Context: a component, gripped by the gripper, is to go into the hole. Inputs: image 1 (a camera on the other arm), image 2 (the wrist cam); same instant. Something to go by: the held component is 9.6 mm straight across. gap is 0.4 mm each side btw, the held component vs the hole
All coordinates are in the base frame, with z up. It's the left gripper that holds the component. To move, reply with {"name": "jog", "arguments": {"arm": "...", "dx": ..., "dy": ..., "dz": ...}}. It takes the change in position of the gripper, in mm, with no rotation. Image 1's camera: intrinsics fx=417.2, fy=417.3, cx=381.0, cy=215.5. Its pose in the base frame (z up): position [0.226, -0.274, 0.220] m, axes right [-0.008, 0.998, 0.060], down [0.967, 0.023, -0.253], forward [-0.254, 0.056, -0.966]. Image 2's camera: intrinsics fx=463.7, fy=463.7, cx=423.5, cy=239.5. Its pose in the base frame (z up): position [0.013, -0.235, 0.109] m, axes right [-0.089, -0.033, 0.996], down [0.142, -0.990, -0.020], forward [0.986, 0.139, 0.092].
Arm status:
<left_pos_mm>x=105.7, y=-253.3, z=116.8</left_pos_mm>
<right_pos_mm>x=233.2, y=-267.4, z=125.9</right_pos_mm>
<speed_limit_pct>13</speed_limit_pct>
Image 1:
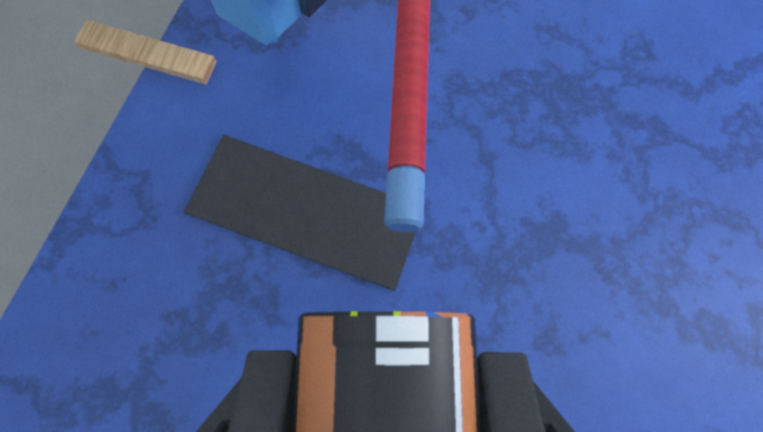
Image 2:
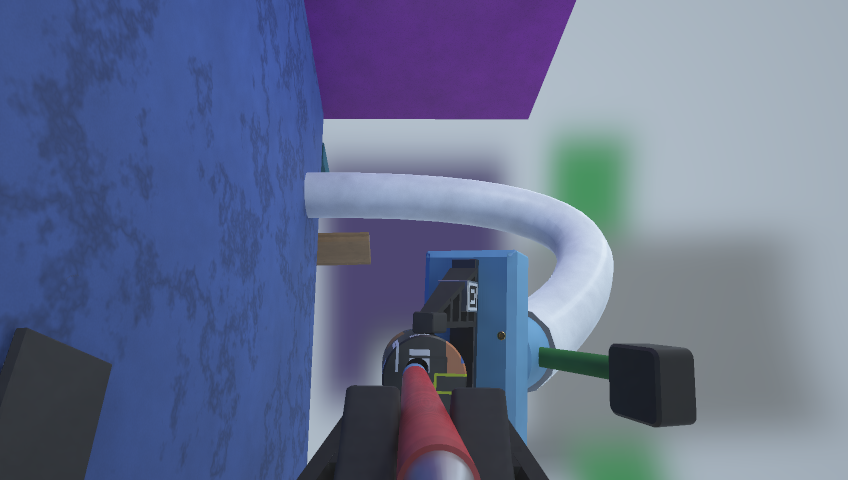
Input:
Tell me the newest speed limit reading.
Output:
13%

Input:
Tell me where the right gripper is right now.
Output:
x=233.2, y=-267.4, z=125.9
